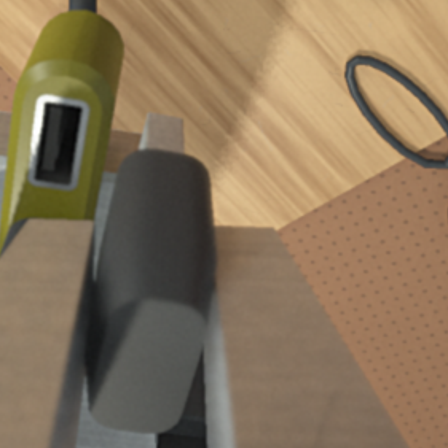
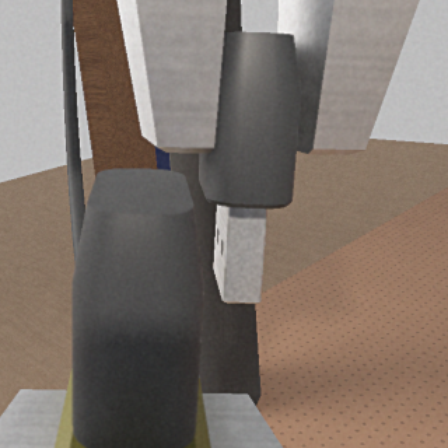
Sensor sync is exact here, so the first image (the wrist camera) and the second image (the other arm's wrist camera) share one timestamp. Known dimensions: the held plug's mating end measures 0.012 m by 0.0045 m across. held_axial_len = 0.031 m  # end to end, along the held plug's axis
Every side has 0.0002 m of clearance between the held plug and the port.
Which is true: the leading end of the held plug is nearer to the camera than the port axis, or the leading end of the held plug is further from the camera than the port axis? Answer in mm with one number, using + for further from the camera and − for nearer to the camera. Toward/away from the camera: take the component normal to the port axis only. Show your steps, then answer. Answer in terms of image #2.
Image #2: tip at x=235, y=285, port at x=137, y=290
Image #1: tip at x=155, y=155, port at x=57, y=144
Let g be the gap along the axis, d the offset away from image #2's camera, and s the offset to the right in image #2
s ≈ 12.2 mm
In image #2 it looks 0.9 mm out along the axis: 0.91 g + 0.42 d - 0.04 s = 0.9
In image #1 it looks -1.7 mm out along the axis: 0.61 g - 0.79 d - 0.02 s = -1.7
Solving: g = 0.5 mm, d = 2.2 mm
Answer: 2.2
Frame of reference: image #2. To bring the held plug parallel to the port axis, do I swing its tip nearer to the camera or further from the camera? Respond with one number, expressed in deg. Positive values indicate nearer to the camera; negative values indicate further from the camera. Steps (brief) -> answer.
If it were straight, the held plug would be seen about 66° from end-on
It's seen about 70° from end-on
Its rear end leans 70 - 66 = 4° further from the camera, so its tip points nearer to the camera
Answer: -4
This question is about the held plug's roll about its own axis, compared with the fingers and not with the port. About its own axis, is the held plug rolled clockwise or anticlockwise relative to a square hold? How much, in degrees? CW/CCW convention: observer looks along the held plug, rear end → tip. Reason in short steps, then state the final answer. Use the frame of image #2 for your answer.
Across its tip, its midline runs from x=217, y=284 to x=252, y=286
Square in the fingers, that would run from x=218, y=286 to x=252, y=285
So it's rolled about 10° clockwise
Answer: 10° clockwise
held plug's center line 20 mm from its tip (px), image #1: x=150, y=273
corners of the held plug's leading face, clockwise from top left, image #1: x=148, y=110, x=183, y=117, x=163, y=197, x=128, y=190
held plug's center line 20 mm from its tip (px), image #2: x=245, y=127
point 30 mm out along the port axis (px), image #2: x=144, y=42
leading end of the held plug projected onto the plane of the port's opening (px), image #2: x=234, y=289
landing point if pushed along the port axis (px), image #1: x=155, y=152
